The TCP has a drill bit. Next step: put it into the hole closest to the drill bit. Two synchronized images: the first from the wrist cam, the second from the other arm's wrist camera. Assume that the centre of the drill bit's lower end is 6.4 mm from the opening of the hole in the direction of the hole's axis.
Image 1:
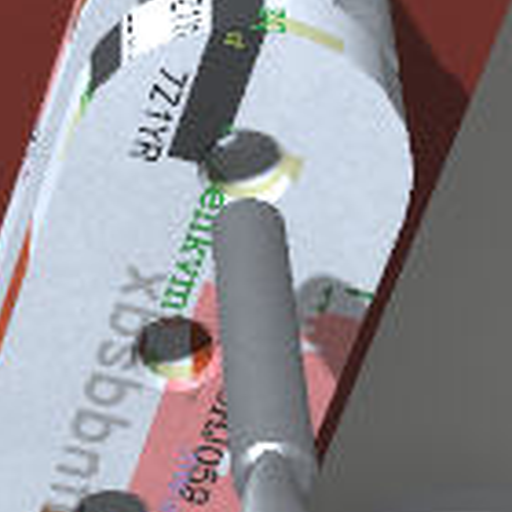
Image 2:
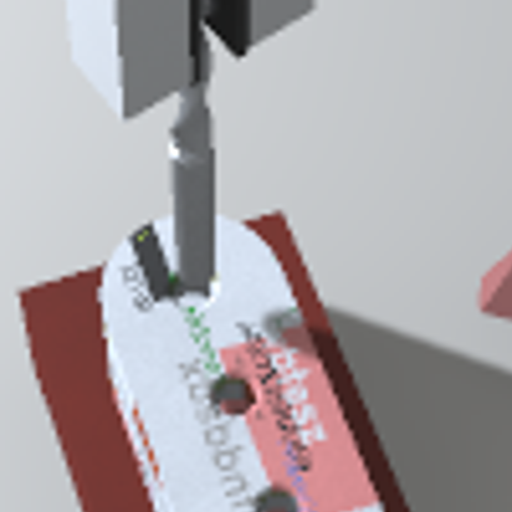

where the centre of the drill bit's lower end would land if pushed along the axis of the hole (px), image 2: (197, 292)
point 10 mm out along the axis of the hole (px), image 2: (191, 256)
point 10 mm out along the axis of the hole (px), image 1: (247, 240)
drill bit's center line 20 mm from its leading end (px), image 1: (263, 372)
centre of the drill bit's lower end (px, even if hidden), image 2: (196, 272)

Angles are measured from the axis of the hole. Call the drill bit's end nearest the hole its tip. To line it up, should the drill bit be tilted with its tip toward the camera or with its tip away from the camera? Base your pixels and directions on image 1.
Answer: Tilt it 3° with its tip toward the camera.
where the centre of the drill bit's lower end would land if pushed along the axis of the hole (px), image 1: (245, 181)
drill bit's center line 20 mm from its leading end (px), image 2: (193, 198)

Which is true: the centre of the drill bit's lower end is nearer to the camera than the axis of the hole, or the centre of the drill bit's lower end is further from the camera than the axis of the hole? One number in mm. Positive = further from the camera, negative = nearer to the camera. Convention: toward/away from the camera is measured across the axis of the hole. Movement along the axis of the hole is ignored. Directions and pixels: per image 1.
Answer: 1
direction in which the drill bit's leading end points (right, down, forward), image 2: [0.04, 0.53, 0.84]

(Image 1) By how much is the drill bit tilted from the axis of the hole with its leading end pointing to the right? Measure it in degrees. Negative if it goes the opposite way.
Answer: -2

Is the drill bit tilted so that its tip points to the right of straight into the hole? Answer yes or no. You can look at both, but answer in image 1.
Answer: no
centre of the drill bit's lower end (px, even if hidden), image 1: (247, 225)
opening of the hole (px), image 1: (244, 170)
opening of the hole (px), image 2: (192, 287)
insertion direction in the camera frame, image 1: [0.03, -0.41, 0.91]
